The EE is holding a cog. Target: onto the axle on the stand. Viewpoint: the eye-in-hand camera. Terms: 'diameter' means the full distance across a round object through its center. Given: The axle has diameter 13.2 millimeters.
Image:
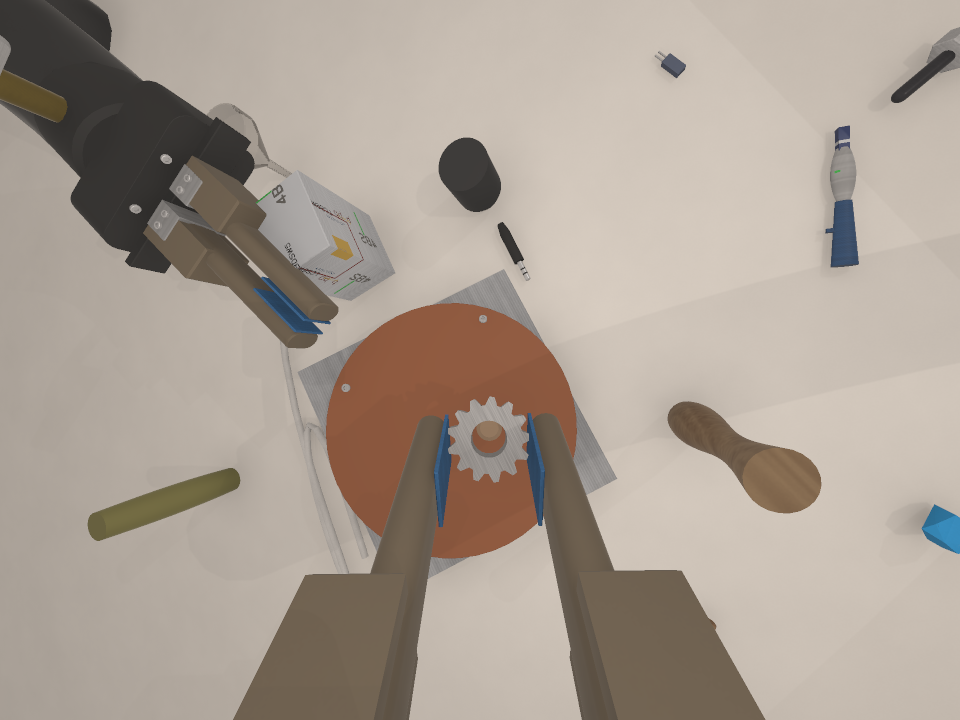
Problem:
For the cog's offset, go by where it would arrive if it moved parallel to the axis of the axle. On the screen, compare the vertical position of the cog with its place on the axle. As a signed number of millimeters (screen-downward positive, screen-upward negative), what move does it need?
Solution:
-2 mm
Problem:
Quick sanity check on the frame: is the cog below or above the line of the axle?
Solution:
Below
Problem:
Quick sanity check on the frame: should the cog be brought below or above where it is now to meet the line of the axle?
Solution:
Above
